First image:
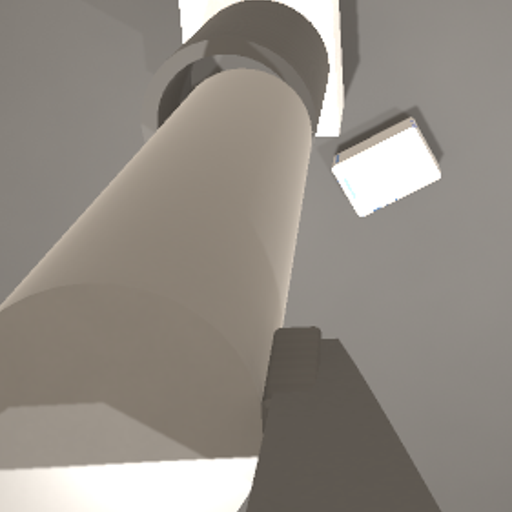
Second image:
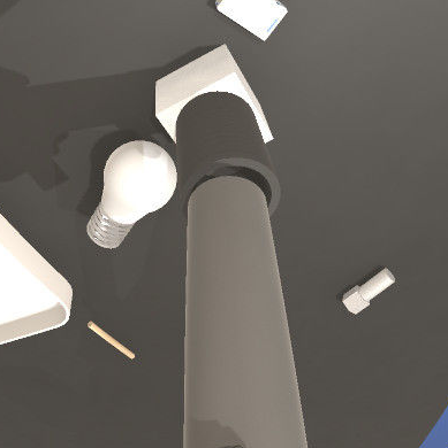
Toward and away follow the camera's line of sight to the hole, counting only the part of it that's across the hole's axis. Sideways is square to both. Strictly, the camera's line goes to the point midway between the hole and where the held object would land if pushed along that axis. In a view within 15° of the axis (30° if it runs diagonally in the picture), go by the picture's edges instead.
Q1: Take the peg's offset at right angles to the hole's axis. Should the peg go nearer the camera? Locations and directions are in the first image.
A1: No

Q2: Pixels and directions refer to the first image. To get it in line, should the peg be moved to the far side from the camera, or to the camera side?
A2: To the far side from the camera, 3 mm.

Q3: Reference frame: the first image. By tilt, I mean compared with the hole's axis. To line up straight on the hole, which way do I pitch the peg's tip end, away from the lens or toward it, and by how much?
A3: Toward the lens, 4°

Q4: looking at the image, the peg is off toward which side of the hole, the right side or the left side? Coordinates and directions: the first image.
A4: the right side

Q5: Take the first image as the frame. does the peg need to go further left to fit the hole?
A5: yes
